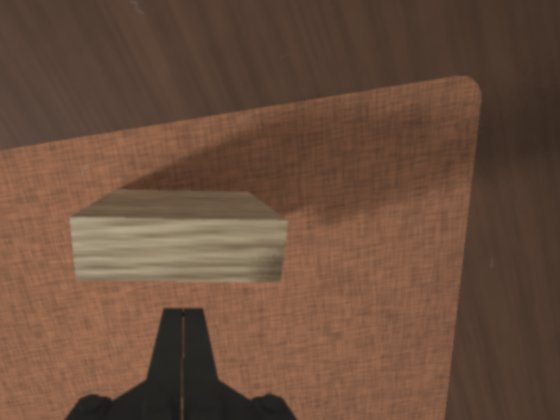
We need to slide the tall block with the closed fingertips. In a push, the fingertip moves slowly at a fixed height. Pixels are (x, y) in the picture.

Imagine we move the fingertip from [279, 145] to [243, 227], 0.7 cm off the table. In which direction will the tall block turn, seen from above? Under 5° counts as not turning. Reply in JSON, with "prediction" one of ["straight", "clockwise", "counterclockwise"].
{"prediction": "clockwise"}
